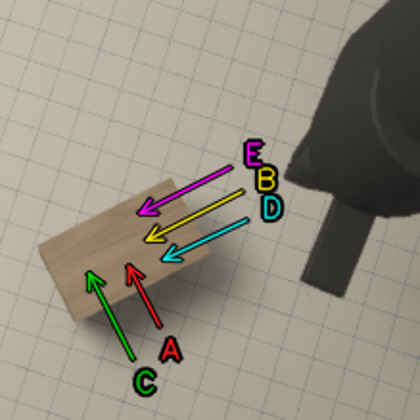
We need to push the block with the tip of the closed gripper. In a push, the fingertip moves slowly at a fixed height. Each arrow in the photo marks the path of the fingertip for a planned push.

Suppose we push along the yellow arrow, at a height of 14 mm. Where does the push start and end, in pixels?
From [242, 191] to [147, 240]

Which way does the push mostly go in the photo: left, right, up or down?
left

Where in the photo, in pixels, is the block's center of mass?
[119, 253]

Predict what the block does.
It slides along with almost no turn.
